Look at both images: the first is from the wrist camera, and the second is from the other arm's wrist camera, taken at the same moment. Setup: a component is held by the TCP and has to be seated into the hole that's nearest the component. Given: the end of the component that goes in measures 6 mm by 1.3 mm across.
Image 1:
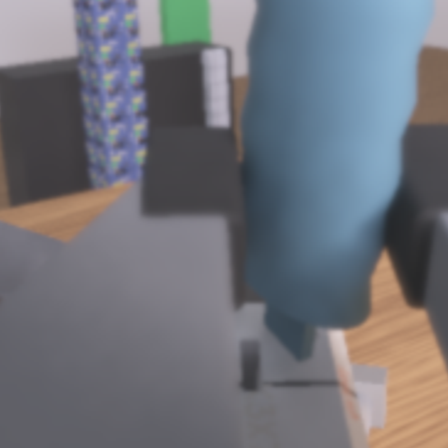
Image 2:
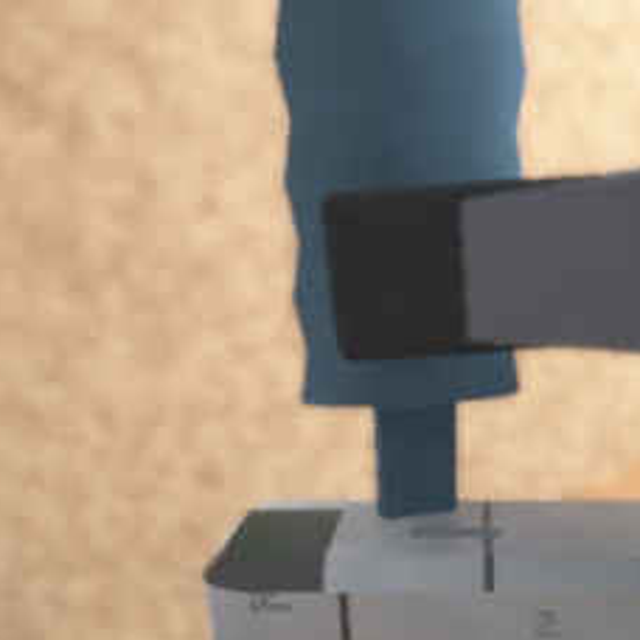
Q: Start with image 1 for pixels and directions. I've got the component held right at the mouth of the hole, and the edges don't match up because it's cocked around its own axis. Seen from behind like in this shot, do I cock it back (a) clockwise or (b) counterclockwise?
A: a
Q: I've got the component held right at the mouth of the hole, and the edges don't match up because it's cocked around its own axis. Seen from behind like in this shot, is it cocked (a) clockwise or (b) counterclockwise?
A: b
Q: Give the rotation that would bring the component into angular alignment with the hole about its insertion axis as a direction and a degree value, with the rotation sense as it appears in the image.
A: clockwise 30 deg
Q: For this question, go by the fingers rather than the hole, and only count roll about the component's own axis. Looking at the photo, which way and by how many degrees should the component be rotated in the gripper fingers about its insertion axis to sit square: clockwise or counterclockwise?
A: clockwise, 30°
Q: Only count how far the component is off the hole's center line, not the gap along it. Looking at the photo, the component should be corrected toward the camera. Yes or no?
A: Yes
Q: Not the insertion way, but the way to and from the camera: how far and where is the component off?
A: 3.0 mm too far from the camera
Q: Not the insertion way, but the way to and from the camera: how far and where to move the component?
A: 3.0 mm closer to the camera
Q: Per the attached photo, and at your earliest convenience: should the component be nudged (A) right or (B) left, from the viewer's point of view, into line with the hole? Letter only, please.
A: B
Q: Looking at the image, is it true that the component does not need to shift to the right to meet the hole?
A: Yes
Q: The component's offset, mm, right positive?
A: 3.2 mm
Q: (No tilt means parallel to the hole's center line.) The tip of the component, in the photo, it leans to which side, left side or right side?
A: left
